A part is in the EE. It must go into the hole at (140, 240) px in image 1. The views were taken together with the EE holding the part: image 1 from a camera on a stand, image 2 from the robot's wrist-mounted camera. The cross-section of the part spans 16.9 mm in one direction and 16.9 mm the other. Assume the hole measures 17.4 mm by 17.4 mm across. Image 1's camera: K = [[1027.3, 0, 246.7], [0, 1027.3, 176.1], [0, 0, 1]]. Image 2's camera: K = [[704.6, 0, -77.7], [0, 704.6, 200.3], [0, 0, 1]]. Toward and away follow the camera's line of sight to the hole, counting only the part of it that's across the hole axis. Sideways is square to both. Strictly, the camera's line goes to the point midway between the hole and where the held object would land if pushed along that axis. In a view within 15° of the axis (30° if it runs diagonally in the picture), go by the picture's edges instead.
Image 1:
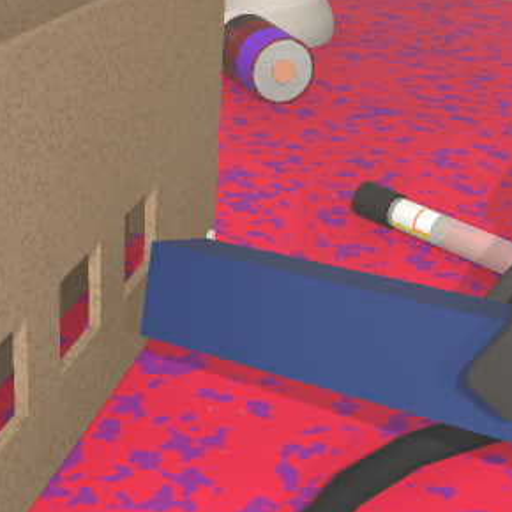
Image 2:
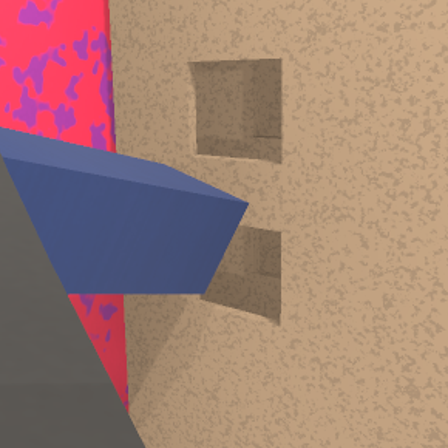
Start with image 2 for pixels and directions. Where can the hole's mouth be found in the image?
(234, 269)

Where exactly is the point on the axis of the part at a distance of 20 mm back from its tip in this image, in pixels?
(118, 219)

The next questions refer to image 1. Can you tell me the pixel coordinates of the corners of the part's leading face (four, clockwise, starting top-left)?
(151, 241), (205, 237), (194, 324), (140, 335)

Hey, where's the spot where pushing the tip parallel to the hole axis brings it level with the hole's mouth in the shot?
(121, 275)

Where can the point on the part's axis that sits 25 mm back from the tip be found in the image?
(290, 314)

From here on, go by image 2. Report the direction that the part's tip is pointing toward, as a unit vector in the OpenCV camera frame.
[0.75, 0.09, 0.66]

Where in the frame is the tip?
(183, 227)

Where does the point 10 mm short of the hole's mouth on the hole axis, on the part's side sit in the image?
(201, 285)

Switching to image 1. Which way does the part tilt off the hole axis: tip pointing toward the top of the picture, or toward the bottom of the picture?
Up

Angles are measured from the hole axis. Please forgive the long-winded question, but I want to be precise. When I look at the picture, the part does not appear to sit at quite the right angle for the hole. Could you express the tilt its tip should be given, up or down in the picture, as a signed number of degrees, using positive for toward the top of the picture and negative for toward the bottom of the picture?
-3°

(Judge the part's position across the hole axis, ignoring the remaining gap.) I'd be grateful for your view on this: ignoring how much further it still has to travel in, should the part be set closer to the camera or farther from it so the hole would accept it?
farther

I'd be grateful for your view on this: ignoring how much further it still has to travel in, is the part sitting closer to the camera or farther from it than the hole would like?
closer

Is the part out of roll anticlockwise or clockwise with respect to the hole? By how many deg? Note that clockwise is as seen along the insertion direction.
Clockwise, 18 deg

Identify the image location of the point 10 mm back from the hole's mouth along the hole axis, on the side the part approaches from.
(189, 248)

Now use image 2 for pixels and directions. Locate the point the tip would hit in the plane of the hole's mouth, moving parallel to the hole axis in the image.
(218, 213)

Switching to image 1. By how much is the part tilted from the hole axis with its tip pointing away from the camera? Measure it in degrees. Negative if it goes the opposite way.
19

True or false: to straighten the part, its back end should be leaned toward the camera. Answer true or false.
false

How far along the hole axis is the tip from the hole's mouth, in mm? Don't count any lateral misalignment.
10 mm

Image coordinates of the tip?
(174, 284)
